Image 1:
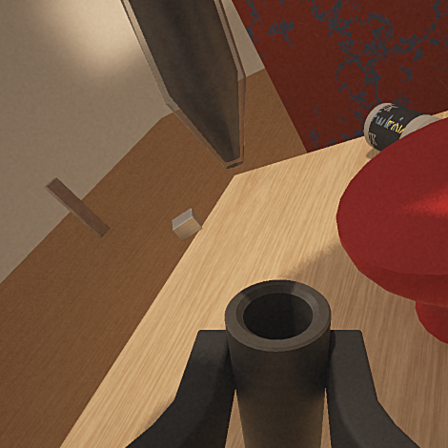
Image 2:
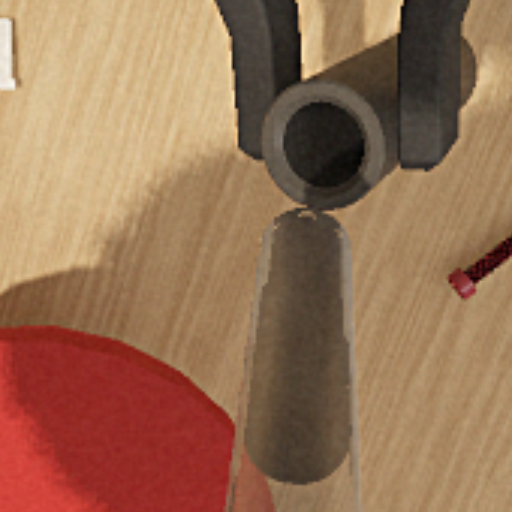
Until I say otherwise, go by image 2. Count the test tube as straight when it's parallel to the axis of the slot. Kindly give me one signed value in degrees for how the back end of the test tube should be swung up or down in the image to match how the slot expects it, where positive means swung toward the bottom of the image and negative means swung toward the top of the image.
-6°

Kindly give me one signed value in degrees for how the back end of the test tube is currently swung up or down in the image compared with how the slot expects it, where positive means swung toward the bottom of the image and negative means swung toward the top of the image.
+6°

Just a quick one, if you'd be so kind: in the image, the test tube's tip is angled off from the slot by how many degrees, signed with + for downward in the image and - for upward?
-6°

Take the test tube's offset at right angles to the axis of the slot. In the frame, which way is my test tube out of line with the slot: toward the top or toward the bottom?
bottom

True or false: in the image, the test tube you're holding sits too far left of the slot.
False

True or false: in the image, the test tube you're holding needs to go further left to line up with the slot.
True

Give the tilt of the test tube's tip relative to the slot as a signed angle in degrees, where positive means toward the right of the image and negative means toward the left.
-17°

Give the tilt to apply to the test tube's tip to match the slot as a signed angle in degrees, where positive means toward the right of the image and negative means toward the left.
+17°

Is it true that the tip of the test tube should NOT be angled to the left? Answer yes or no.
yes
